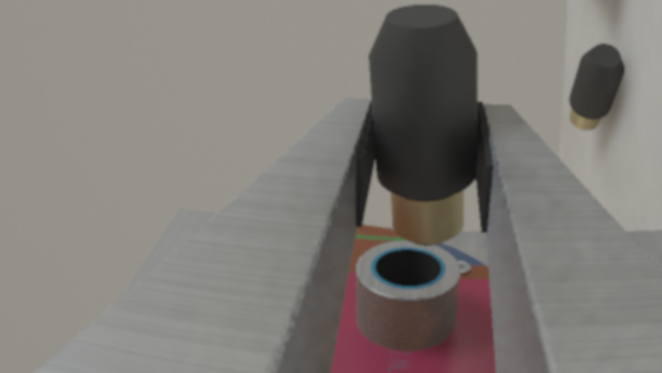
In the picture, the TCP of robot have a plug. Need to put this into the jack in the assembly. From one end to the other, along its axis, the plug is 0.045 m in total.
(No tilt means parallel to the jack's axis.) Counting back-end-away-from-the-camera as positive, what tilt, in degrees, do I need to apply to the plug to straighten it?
4 degrees

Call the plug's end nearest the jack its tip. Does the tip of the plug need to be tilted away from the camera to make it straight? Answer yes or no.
no

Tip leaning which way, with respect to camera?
Away from the camera.

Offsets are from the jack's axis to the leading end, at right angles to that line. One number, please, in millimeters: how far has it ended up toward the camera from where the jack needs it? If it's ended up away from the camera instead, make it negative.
+9 mm

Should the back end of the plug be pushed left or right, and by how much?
Right, 4°

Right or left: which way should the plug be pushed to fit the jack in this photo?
It should be pushed to the left.

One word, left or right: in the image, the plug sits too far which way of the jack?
right
